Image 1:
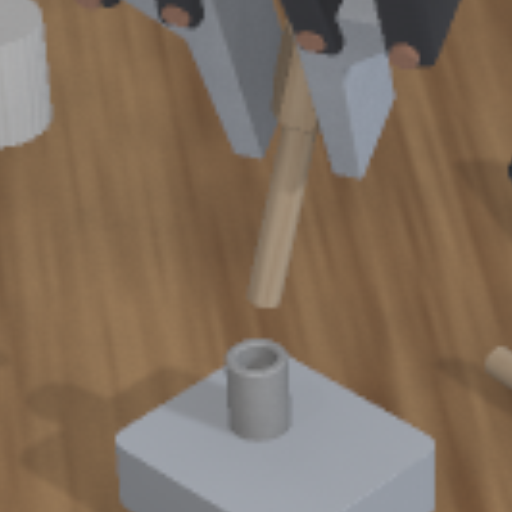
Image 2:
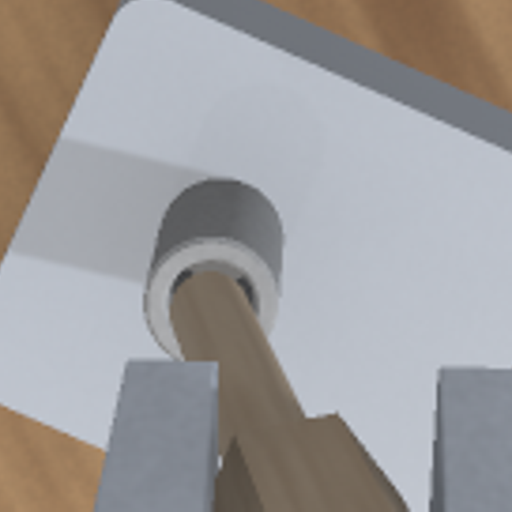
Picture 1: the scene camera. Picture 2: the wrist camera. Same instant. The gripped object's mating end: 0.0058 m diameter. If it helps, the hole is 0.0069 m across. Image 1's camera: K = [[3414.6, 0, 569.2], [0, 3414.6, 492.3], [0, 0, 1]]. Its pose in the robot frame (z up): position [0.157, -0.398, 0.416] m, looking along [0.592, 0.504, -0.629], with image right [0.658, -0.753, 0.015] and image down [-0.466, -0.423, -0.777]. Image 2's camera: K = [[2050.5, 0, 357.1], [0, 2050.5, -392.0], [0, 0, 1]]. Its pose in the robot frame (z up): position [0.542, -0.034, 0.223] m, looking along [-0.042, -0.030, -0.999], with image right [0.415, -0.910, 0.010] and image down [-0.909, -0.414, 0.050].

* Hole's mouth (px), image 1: (256, 356)
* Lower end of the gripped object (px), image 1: (263, 298)
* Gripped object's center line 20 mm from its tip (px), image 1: (284, 202)
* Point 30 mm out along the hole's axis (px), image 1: (248, 211)
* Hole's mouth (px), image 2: (210, 305)
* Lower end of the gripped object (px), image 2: (208, 310)
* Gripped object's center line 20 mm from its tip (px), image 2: (249, 404)
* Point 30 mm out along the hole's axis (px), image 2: (182, 485)
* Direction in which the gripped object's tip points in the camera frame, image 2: [-0.20, 0.03, 0.98]
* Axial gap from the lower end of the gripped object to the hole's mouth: 9.9 mm
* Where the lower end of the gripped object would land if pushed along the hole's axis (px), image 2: (216, 261)
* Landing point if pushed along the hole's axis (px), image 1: (266, 345)

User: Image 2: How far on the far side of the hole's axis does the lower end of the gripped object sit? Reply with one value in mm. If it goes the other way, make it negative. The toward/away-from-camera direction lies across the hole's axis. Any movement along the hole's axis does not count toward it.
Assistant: -3.5

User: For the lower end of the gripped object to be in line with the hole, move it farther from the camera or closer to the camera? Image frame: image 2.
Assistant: Farther

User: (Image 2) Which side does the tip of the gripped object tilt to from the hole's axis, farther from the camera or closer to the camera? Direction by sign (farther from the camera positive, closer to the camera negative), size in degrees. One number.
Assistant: 6.5

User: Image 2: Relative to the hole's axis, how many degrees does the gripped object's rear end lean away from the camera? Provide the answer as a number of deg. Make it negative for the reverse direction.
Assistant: -6.5

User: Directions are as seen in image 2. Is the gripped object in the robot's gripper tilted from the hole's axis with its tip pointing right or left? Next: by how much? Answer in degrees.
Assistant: 10.3° left

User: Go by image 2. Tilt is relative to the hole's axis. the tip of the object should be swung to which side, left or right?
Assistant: right

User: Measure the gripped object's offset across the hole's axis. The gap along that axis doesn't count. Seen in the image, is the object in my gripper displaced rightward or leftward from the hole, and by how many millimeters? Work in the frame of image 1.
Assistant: Rightward, 1.8 mm
